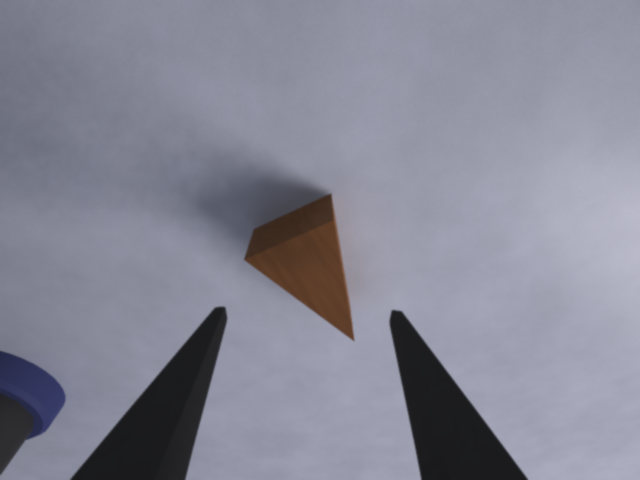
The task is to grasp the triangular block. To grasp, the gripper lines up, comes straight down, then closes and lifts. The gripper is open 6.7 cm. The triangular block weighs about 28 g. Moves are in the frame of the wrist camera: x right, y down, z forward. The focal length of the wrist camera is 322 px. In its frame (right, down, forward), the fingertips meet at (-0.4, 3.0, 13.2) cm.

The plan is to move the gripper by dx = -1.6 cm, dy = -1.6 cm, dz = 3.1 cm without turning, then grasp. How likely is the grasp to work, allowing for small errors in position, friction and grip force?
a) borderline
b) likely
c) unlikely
a

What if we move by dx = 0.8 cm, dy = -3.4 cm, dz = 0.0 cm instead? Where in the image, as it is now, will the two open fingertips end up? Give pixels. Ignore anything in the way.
(245, 229) and (409, 234)

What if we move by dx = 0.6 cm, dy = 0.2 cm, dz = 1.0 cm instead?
(246, 312) and (398, 315)

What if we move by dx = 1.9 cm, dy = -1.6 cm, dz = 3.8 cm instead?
(283, 265) and (410, 268)

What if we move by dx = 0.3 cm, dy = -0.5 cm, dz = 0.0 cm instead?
(233, 299) and (397, 302)
